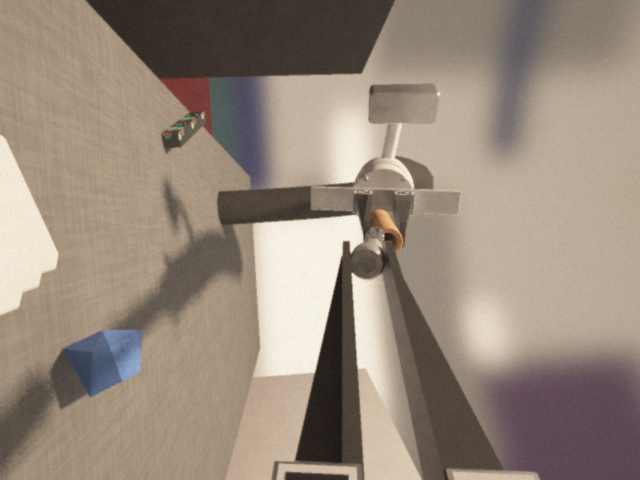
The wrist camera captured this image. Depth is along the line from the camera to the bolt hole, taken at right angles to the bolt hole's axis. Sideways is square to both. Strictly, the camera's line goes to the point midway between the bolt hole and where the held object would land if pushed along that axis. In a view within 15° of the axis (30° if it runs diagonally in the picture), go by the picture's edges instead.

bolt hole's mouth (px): (387, 242)
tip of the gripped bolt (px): (374, 235)
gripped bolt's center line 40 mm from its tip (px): (368, 257)
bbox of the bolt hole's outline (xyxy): [378, 233, 397, 250]
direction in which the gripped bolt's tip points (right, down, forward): [0.22, -0.26, 0.94]
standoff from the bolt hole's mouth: 0.9 mm
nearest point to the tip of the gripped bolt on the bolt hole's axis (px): (388, 242)
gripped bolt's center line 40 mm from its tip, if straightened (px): (383, 259)
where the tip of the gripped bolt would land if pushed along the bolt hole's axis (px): (374, 234)
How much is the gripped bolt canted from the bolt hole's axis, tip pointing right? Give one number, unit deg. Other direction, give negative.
9
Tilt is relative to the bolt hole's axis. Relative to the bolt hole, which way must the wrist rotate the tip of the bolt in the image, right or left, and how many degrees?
Left, 9 degrees
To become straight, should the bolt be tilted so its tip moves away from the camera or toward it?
It should be tilted so its tip moves toward the camera.
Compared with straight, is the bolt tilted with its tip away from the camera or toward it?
It's tilted with its tip away from the camera.
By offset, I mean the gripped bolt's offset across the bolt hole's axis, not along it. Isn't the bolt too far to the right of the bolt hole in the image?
No
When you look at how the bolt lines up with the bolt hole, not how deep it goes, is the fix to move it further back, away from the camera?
Yes
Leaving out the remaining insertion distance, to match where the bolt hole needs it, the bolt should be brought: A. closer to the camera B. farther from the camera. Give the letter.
B
